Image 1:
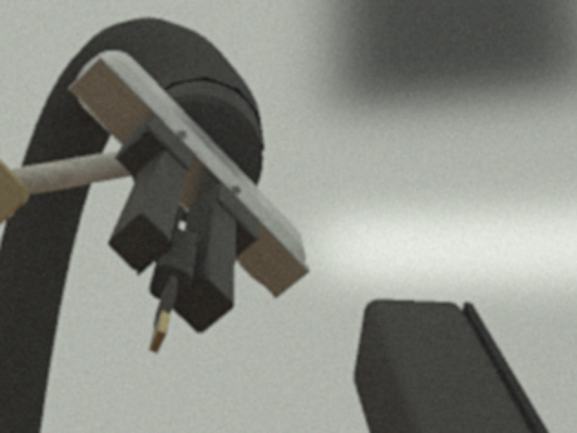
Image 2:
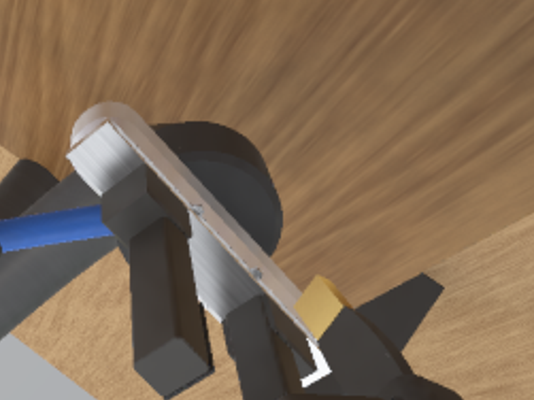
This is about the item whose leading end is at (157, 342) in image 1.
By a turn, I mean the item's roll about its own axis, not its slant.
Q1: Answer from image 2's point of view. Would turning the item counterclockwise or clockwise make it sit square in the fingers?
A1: counterclockwise
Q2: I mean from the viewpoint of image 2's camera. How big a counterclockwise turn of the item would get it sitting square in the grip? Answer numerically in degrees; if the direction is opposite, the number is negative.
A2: 23
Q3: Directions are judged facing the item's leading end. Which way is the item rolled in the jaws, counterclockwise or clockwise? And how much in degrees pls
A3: 23 degrees counterclockwise
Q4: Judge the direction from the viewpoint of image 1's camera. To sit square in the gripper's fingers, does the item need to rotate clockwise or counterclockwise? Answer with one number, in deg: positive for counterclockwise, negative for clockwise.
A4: -23
